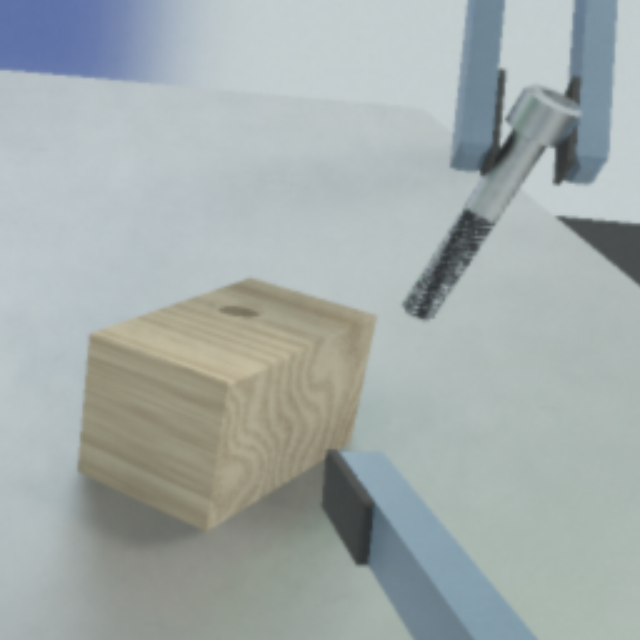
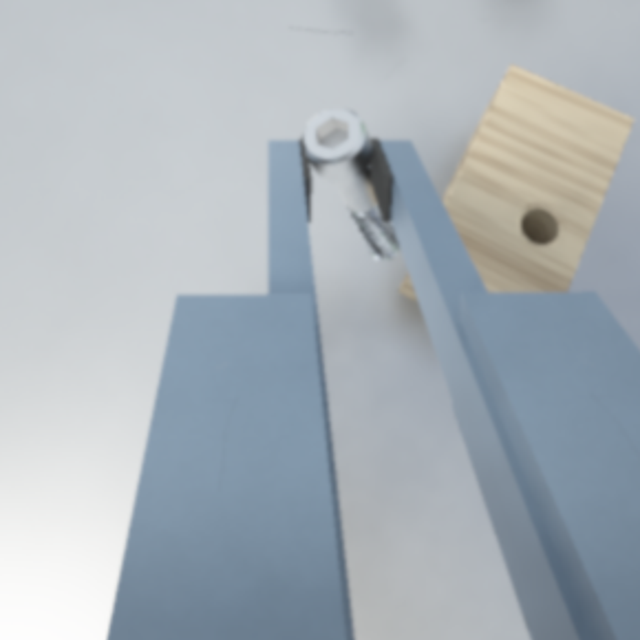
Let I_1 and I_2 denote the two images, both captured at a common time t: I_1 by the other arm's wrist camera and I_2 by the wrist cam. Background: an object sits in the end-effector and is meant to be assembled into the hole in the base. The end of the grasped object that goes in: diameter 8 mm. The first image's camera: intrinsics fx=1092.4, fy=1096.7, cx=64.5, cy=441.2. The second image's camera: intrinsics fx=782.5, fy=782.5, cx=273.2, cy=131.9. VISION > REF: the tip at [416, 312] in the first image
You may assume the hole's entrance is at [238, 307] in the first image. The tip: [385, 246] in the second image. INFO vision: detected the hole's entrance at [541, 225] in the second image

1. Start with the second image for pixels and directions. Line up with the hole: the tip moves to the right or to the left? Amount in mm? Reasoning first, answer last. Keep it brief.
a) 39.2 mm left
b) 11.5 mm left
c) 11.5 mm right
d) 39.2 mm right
Tip at [385, 246], hole at [541, 225]
Gap along the axis ≈ 2.6 mm
Pushed straight in, it lands at [383, 249]
Its miss has a component of 160.2 px to the left
Scale that way ≈ 4.09 px/mm
Offset = 160.2 / 4.09 = 39.2 mm
Final answer: d
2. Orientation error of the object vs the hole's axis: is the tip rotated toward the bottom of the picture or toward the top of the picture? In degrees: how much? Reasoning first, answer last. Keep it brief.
Tip at [385, 246]
50 mm back along its center line: [335, 139]
If it were straight, that would be at [421, 168]
The difference has a component of 34.1 px toward the top of the picture
At about 4.99 px/mm, that's 34.1 / 4.99 = 6.8 mm
Its tail end leans asin(6.8 / 50) = 8° that way, so its tip points toward the bottom of the picture
Final answer: down, 8 degrees
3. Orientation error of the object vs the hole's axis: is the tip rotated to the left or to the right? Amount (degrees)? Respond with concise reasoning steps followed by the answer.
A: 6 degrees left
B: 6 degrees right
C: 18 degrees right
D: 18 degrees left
Tip at [385, 246]
50 mm back along its center line: [335, 139]
If it were straight, that would be at [421, 168]
The difference has a component of 82.5 px to the left
At about 5.41 px/mm, that's 82.5 / 5.41 = 15.2 mm
Its tail end leans asin(15.2 / 50) = 18° that way, so its tip points to the right
Final answer: C
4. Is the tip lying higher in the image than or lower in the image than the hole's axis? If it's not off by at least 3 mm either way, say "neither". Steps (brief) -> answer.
Tip at [385, 246], hole at [541, 225]
Gap along the axis ≈ 2.6 mm
Pushed straight in, it lands at [383, 249]
Its miss has a component of 24.3 px toward the bottom of the picture
Scale that way ≈ 3.97 px/mm
Offset = 24.3 / 3.97 = 6.1 mm
Final answer: lower
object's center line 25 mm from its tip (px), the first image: [478, 216]
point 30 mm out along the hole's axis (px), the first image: [258, 174]
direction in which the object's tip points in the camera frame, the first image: [-0.34, 0.74, 0.58]
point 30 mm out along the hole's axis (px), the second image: [586, 181]
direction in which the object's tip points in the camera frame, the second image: [0.30, 0.52, 0.80]
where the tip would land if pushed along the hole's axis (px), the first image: [414, 323]
